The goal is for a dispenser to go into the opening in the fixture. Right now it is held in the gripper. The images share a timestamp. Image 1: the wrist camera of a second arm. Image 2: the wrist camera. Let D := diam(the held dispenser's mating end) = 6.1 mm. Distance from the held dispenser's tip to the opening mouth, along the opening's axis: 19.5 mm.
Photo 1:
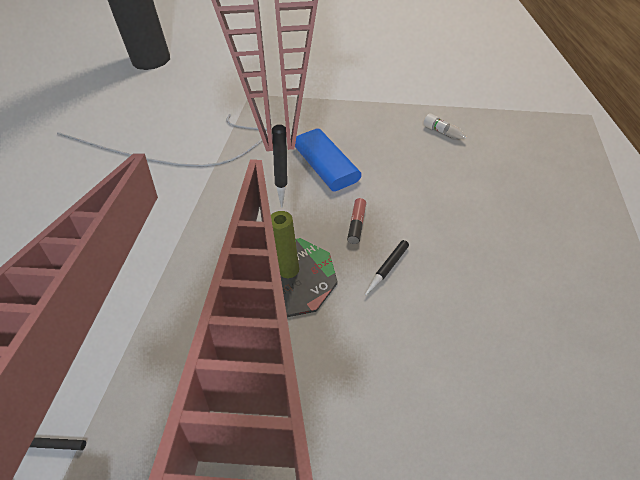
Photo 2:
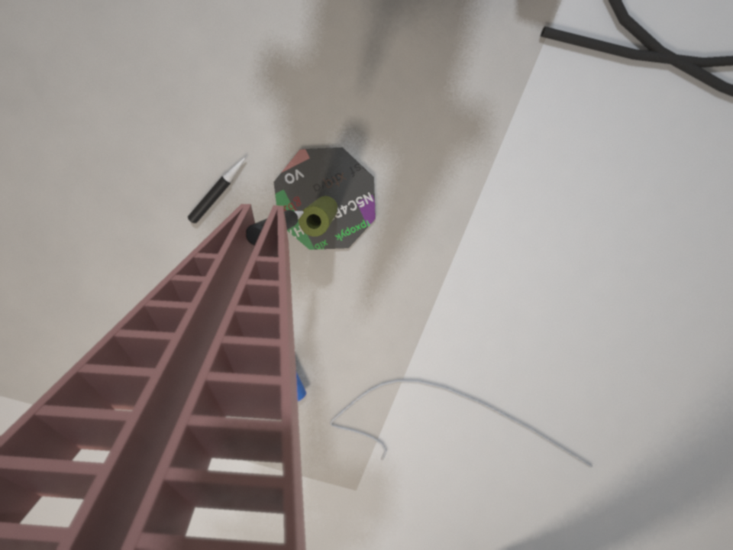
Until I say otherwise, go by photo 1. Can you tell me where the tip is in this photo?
(281, 207)

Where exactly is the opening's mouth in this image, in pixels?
(280, 219)

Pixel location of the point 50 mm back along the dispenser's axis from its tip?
(279, 143)

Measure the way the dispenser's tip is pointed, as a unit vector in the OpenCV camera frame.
[-0.05, 0.64, 0.77]

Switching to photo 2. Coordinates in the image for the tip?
(302, 212)

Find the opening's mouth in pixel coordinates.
(313, 221)

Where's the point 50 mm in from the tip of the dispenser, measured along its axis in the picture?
(265, 230)

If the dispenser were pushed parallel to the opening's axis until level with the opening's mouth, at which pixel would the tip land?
(308, 207)

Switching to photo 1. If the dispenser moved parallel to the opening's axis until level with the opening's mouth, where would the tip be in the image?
(284, 227)

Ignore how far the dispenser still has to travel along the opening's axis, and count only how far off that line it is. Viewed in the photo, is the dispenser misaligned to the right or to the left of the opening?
Right

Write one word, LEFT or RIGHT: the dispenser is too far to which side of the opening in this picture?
RIGHT

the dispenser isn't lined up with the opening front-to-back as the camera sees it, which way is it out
forward, toward the camera

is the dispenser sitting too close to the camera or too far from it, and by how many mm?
too close to the camera, 8 mm

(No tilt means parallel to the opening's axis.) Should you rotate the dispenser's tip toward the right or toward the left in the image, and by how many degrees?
Toward the right, 5°

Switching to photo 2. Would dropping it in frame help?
Yes

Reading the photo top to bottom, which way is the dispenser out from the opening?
Toward the top

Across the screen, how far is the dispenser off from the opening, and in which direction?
3 mm to the left

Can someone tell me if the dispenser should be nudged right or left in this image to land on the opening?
It should be nudged right.

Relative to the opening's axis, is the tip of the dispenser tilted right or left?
Right
